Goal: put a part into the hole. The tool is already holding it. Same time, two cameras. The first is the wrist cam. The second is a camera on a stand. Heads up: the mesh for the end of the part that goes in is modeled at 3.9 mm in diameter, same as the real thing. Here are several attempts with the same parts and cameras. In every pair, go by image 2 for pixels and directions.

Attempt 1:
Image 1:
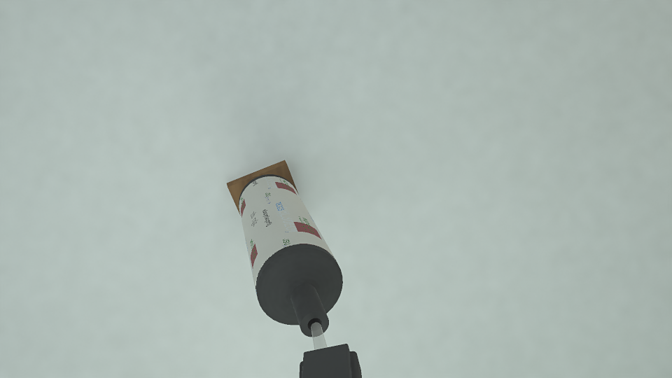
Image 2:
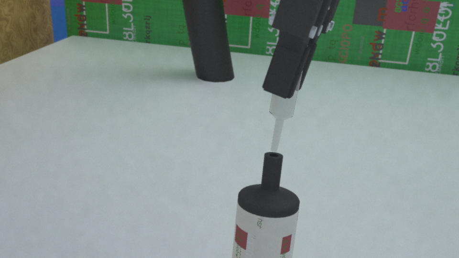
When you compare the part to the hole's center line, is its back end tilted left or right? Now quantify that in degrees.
Right, 4°
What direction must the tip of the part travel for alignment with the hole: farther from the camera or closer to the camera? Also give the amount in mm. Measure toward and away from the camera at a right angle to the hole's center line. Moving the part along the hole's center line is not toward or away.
Farther, 1.0 mm
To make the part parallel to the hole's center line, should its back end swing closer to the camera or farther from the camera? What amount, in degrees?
Farther, 4°
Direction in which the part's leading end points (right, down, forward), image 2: [-0.14, 0.92, 0.35]

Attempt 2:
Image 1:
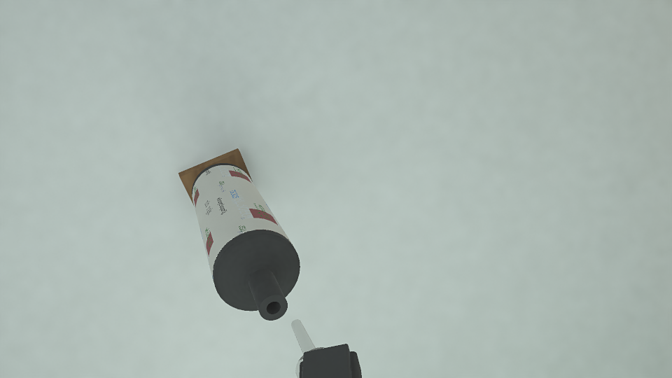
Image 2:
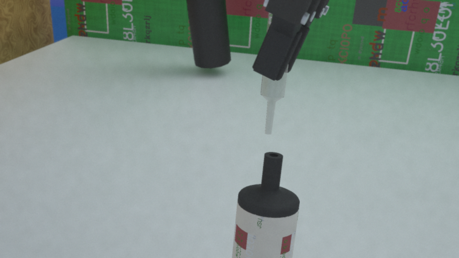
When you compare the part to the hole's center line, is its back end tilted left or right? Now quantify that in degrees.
0°
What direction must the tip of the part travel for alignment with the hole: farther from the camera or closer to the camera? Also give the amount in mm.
Closer, 2.1 mm
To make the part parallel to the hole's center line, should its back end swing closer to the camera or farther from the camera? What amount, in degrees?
0°
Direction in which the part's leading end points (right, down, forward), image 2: [-0.08, 0.95, 0.29]

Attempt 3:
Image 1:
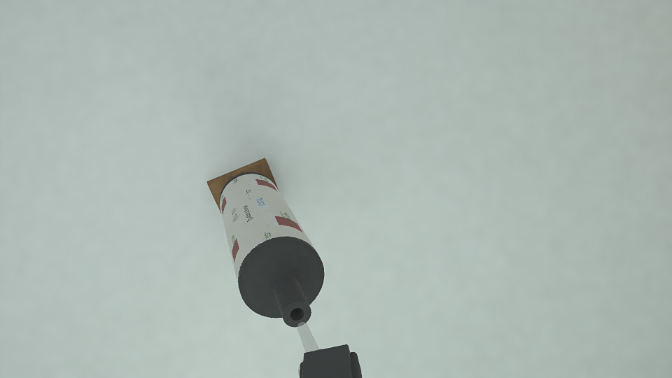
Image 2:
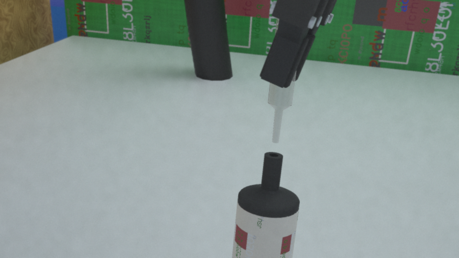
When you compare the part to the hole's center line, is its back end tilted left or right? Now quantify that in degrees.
0°
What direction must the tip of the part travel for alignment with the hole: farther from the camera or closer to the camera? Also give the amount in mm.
0.0 mm
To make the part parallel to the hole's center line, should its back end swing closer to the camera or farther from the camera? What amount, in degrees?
0°
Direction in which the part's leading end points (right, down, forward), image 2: [-0.08, 0.95, 0.29]

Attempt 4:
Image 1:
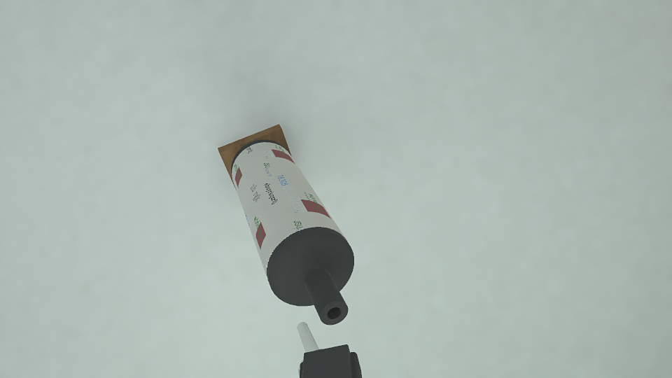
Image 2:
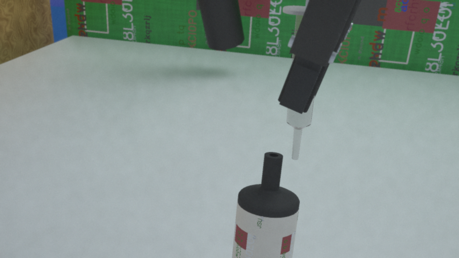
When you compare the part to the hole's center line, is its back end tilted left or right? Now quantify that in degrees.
Left, 1°
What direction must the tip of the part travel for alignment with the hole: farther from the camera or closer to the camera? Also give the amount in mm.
Farther, 1.9 mm
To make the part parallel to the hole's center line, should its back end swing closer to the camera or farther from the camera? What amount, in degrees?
Farther, 9°
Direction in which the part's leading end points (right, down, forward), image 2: [-0.03, 0.90, 0.42]

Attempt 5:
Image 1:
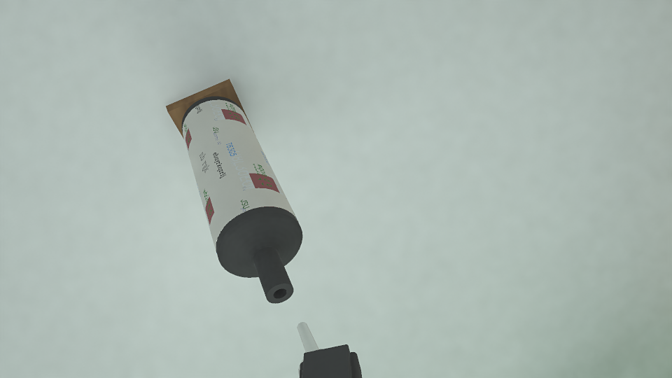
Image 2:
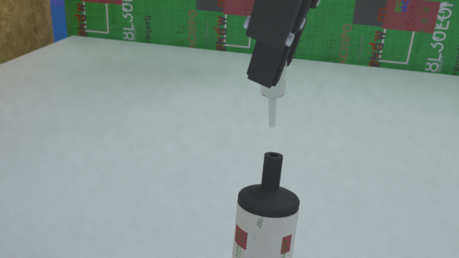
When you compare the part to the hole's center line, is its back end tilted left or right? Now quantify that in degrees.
Left, 4°
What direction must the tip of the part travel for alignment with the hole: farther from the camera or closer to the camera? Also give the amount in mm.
Closer, 0.5 mm
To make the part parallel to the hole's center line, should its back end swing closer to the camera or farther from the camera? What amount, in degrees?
Farther, 20°
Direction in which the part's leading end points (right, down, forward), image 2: [0.03, 0.81, 0.58]
